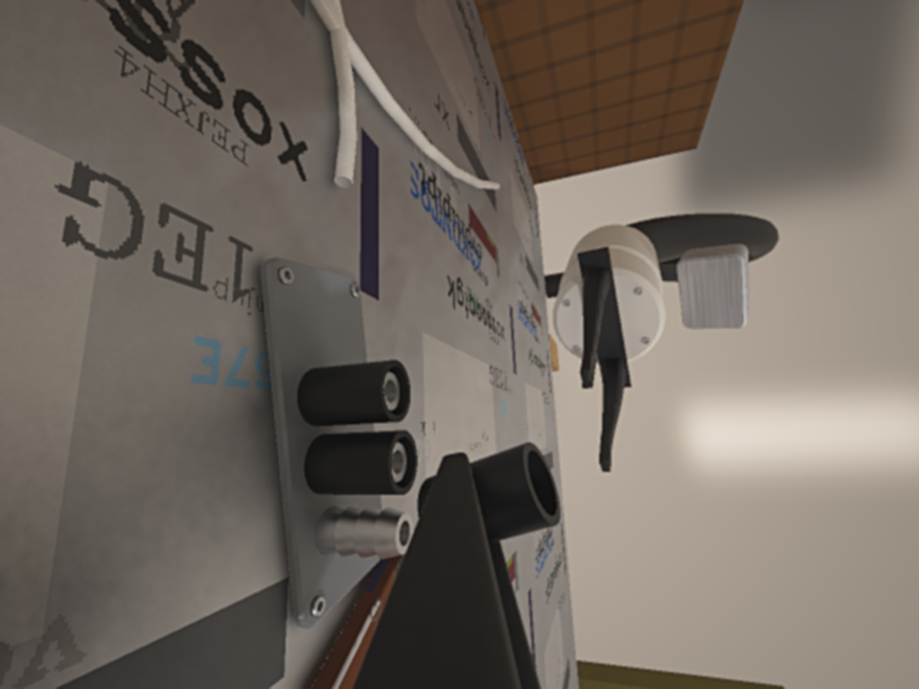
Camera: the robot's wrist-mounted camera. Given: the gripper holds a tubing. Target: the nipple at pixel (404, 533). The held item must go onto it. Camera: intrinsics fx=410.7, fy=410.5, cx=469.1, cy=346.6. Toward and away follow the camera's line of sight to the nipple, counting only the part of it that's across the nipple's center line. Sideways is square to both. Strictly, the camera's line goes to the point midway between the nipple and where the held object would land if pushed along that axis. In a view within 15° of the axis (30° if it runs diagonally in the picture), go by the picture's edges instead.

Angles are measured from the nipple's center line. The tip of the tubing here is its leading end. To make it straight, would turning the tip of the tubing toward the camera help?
Yes
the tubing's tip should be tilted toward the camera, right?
yes
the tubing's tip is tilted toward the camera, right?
no
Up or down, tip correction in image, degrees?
Up 14.5°
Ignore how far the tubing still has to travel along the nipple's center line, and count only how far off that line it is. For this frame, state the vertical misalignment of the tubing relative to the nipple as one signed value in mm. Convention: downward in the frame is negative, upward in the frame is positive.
+4.8 mm
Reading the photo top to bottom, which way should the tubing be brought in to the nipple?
Toward the bottom
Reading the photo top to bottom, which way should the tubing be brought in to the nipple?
Toward the bottom
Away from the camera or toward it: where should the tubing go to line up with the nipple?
Away from it
